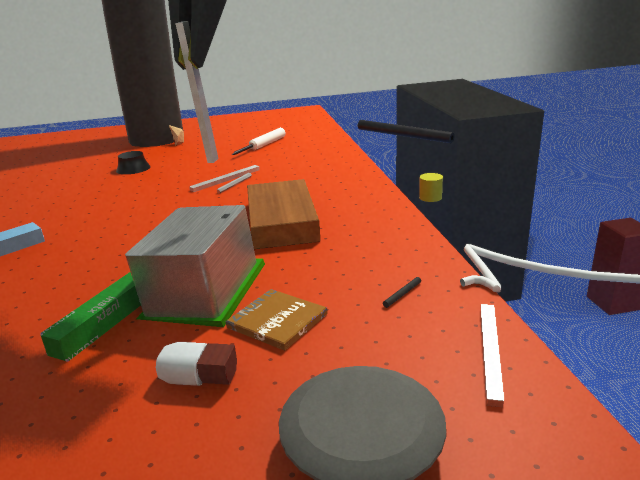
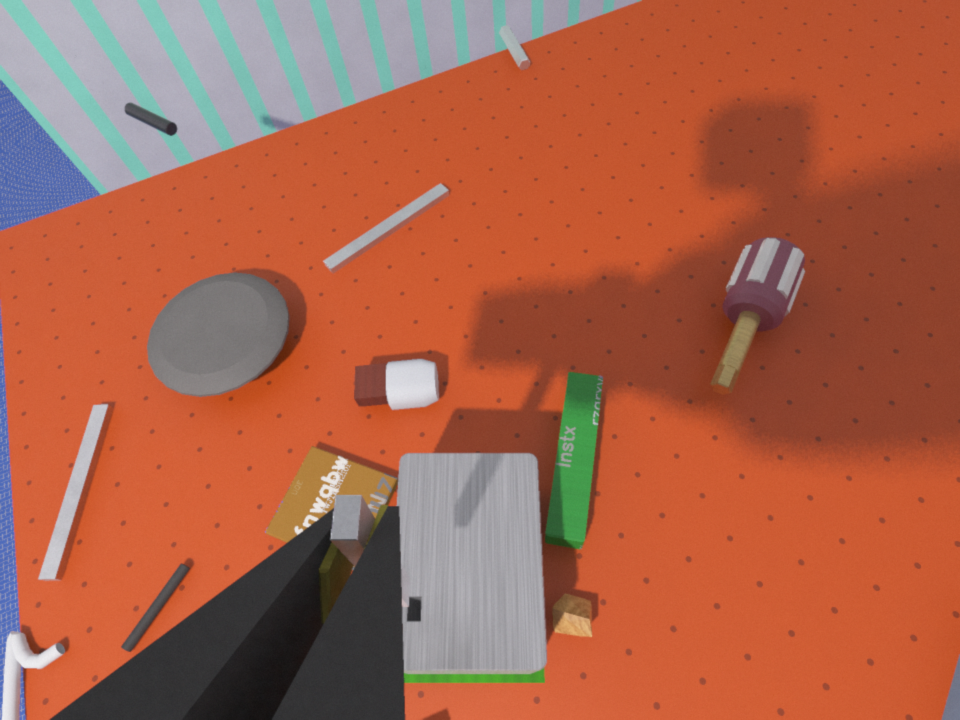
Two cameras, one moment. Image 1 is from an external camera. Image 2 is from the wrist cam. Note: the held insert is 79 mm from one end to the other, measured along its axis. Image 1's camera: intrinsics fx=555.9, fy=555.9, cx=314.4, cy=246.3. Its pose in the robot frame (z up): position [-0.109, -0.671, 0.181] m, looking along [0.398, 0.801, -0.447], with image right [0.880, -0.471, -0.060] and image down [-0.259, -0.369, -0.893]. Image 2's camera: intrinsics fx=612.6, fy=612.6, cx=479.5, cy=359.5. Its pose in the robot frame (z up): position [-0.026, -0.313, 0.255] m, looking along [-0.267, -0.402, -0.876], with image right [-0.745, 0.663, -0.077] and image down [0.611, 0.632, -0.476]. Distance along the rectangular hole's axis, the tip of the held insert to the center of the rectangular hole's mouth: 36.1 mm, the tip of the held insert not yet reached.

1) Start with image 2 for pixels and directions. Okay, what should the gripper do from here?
It's lined up and straight, so push it straight in.
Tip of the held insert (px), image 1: (213, 161)
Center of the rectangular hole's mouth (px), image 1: (225, 215)
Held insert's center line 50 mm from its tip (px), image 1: (194, 76)
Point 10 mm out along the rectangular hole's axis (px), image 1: (222, 201)
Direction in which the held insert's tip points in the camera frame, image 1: [0.14, 0.89, 0.43]
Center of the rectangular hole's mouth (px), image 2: (414, 608)
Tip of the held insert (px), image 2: (401, 592)
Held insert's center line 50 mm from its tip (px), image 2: (373, 554)
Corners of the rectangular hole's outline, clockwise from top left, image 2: (408, 596), (421, 596), (420, 621), (406, 621)
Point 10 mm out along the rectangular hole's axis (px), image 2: (411, 604)
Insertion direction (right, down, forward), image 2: [0.00, 0.48, 0.88]
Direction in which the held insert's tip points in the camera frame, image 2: [0.00, 0.48, 0.87]
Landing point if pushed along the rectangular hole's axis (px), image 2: (414, 608)
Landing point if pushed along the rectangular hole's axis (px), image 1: (225, 215)
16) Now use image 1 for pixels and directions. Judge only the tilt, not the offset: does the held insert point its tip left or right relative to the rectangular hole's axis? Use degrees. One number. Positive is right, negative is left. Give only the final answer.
0
